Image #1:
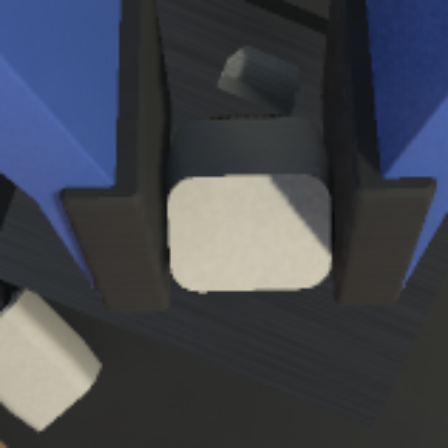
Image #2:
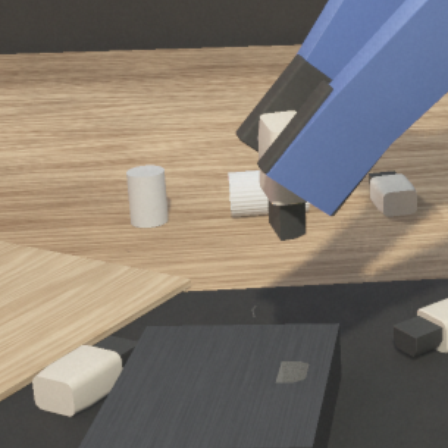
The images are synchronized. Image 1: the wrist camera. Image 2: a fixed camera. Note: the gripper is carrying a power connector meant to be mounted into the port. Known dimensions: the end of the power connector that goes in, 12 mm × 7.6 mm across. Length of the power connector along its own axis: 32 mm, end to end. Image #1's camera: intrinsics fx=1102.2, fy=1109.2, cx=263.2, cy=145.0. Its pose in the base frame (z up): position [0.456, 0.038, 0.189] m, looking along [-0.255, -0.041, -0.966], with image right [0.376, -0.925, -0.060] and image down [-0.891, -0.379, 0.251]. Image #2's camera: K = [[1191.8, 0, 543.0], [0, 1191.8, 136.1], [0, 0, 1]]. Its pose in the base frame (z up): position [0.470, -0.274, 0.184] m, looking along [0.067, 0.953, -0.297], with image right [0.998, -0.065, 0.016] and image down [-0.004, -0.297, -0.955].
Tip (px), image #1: [247, 146]
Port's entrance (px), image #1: [262, 78]
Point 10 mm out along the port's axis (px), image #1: [258, 92]
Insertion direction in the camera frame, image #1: [0.06, -0.25, 0.97]
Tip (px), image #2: [288, 230]
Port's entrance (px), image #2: [293, 371]
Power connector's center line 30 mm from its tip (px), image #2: [285, 128]
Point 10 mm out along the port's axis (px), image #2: [291, 340]
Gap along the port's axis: 43.5 mm
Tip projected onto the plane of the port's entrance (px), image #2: [295, 372]
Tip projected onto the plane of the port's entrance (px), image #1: [267, 75]
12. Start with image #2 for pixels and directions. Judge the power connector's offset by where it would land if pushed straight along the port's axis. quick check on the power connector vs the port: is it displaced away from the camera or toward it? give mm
toward the camera, 0.7 mm
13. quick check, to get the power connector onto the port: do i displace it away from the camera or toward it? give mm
away from the camera, 0.7 mm
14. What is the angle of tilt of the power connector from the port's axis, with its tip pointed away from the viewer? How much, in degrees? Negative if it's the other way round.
+4
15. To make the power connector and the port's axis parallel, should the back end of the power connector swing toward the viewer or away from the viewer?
Away
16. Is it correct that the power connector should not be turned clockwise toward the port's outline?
No
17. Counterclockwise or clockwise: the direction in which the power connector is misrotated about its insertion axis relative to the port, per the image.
counterclockwise
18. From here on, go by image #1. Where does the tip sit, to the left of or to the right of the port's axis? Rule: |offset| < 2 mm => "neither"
neither
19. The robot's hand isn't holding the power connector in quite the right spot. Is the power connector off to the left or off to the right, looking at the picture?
It's off to the right.
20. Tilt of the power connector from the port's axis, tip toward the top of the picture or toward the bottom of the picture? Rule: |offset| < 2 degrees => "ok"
ok
